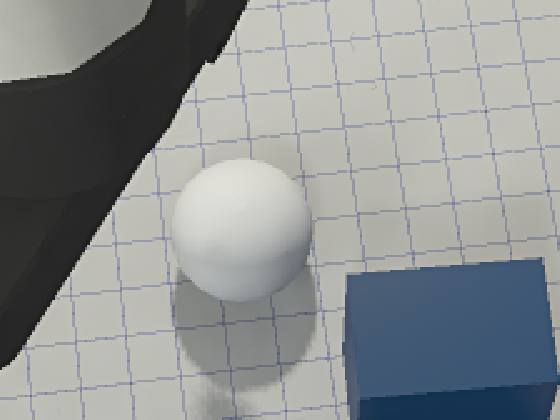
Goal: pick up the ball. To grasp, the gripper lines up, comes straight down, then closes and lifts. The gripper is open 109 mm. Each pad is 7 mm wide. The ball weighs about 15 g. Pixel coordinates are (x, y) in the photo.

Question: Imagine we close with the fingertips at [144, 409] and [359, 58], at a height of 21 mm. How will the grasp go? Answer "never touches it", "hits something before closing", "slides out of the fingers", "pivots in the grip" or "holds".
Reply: holds
